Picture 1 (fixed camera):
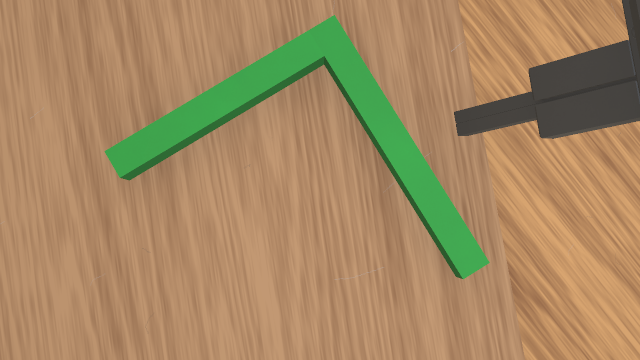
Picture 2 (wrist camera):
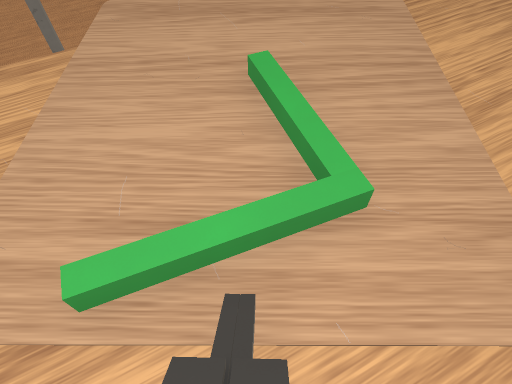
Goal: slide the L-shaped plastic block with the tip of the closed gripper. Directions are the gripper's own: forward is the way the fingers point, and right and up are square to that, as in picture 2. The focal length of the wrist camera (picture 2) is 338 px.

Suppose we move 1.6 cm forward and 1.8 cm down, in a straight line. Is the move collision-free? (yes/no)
no

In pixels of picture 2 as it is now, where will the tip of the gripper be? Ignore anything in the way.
[242, 318]
